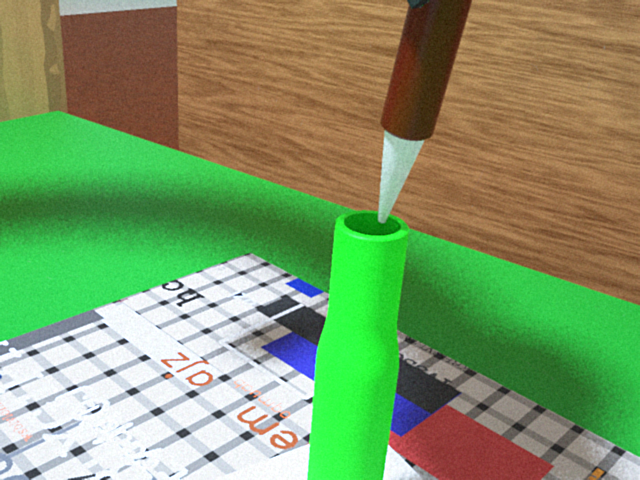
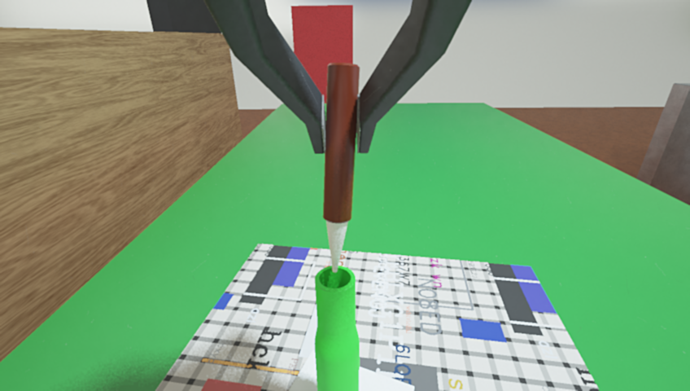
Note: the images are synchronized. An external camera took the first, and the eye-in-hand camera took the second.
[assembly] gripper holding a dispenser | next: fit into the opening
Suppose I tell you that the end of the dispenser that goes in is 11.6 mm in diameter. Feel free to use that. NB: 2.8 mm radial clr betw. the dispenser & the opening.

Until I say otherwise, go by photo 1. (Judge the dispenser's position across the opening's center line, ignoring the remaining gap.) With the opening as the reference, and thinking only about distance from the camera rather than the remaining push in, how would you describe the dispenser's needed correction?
Further from the camera

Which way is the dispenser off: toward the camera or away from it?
Toward the camera, 1 mm.

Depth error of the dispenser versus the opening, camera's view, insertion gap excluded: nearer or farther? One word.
nearer

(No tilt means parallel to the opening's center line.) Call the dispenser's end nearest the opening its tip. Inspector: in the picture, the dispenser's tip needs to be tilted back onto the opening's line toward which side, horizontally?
Right

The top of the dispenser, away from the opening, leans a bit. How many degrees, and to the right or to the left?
7° to the right

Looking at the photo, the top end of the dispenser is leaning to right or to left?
right

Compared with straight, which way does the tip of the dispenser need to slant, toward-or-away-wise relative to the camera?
Toward the camera

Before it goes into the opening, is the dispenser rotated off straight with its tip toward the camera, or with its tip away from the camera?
It's rotated with its tip away from the camera.

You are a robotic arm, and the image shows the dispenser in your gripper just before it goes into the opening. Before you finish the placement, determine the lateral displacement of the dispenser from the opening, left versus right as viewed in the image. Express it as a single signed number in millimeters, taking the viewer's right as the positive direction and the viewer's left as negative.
+3 mm

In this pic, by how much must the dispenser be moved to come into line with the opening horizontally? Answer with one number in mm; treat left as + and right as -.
+3 mm
